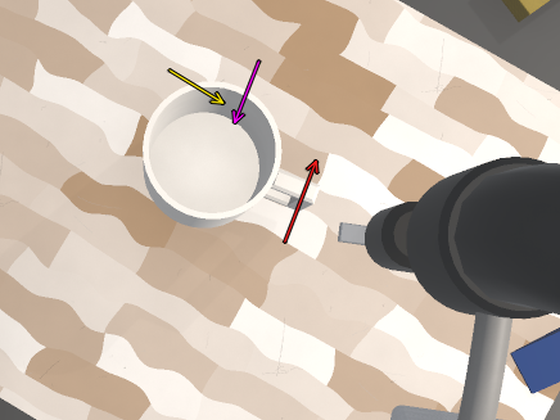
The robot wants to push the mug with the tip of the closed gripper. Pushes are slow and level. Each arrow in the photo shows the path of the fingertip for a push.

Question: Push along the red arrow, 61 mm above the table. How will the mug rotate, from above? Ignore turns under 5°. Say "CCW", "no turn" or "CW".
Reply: CCW
